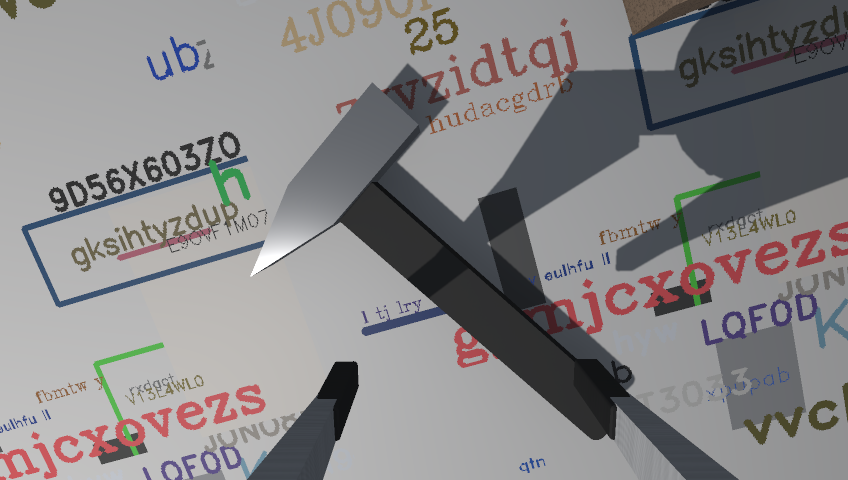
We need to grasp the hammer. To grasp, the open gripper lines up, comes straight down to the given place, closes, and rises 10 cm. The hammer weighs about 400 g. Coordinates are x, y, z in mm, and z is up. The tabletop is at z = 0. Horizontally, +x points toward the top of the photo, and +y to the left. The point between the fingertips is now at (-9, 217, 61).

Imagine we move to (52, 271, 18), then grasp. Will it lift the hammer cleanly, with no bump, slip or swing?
Yes.

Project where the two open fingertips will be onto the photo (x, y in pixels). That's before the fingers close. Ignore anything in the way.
(251, 192) and (421, 188)

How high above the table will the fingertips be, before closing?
18 mm
